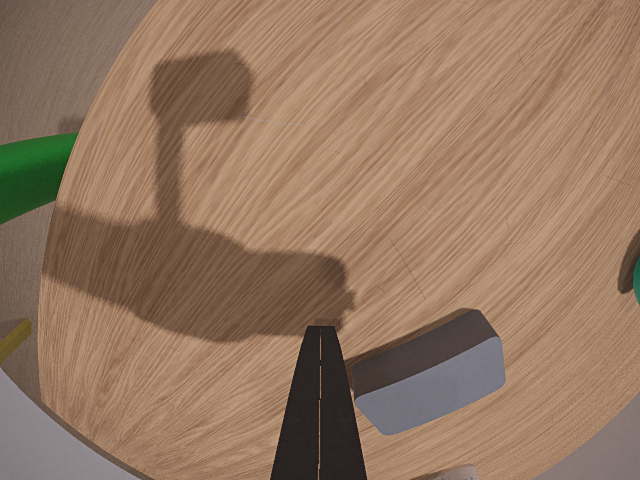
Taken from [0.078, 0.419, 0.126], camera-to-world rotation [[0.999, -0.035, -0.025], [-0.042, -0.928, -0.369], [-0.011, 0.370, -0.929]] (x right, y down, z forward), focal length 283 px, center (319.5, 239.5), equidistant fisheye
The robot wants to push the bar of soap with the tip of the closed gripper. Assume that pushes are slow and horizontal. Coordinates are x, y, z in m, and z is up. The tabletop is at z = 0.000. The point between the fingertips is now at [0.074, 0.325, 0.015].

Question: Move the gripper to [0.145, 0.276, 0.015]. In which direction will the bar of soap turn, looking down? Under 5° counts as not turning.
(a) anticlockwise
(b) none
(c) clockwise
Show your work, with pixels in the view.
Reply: The push goes from [320, 332] to [436, 381].
In the view, it goes mostly right.
The center of mass is at [432, 379].
The push's line passes through the center of mass.
Pushing right, through the center of mass, slides it with almost no turn.
Answer: b

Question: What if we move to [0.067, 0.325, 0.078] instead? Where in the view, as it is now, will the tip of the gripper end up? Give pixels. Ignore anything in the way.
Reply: [299, 444]

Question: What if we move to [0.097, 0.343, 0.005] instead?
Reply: [366, 290]

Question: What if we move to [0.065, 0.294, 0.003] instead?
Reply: [309, 358]

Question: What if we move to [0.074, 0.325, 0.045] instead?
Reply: [320, 376]

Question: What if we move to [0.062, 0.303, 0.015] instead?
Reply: [300, 362]
